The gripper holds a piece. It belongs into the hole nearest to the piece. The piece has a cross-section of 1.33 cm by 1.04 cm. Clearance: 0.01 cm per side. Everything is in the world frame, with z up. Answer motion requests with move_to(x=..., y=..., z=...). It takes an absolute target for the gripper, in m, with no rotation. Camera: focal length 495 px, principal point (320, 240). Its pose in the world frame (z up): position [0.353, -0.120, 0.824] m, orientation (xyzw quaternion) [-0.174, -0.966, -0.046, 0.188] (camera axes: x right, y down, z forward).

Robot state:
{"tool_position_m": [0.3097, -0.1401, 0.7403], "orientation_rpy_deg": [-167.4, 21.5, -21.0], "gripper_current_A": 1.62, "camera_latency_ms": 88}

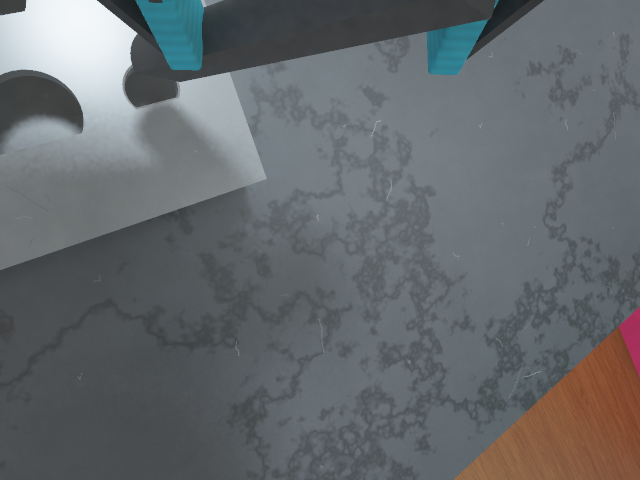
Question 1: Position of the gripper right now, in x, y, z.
[0.3097, -0.1401, 0.7403]
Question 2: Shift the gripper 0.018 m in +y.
move_to(x=0.3097, y=-0.1221, z=0.7403)
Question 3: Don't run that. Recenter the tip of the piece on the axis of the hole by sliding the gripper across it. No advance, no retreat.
move_to(x=0.3097, y=-0.1402, z=0.7403)
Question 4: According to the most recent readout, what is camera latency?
88 ms
